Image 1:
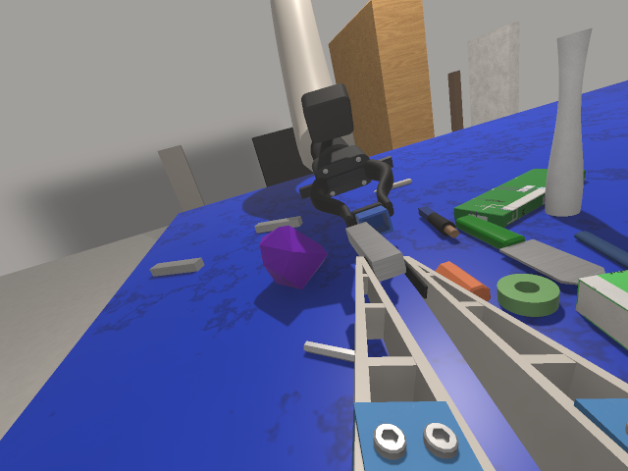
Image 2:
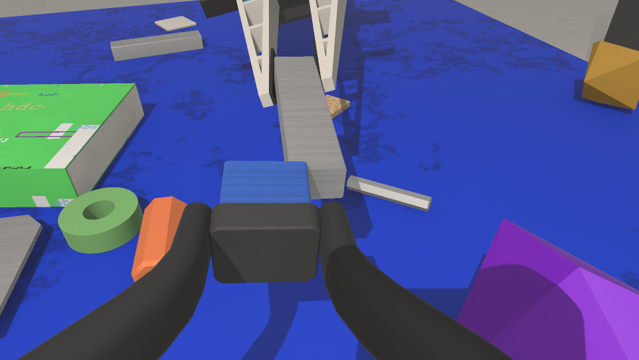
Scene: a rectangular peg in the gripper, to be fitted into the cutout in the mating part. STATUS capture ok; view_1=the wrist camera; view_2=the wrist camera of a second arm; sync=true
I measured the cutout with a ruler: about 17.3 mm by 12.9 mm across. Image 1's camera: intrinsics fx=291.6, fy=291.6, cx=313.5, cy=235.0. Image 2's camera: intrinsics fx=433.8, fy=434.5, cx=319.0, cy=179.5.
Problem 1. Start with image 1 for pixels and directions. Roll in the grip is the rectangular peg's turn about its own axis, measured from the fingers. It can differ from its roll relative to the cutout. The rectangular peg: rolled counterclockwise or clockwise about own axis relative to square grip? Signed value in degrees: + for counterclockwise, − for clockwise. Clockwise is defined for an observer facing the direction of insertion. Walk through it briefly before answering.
Across its tip, its midline runs from [347, 235] to [368, 228]
Square in the fingers, that would run from [347, 232] to [368, 231]
So it's rolled about 17° counterclockwise
So: 17

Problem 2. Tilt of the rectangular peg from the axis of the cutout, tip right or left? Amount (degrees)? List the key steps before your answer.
Tip at [357, 232]
50 mm back along its center line: [379, 255]
If it were straight, that would be at [374, 256]
The difference has a component of 4.7 px right
At about 1.87 px/mm, that's 4.7 / 1.87 = 2.5 mm
Its tail end leans asin(2.5 / 50) = 3° that way, so its tip points left
So: 3 deg left

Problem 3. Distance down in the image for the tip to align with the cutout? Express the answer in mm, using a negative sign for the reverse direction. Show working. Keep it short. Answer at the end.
Tip at [357, 232], cutout at [376, 225]
Gap along the axis ≈ 0.6 mm
Pushed straight in, it lands at [357, 231]
Its miss has a component of 6.5 px down in the image
Scale that way ≈ 1.39 px/mm
Offset = 6.5 / 1.39 = 4.7 mm
So: -4.7
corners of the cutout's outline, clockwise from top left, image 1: [361, 220], [385, 212], [390, 229], [367, 237]
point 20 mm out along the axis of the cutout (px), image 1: [383, 232]
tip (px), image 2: [317, 184]
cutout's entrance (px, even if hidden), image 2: [266, 185]
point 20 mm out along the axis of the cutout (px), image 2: [266, 140]
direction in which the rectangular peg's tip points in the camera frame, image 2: [0.14, 0.65, -0.75]
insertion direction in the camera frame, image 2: [0.09, 0.66, -0.74]
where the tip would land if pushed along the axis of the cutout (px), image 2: [317, 186]
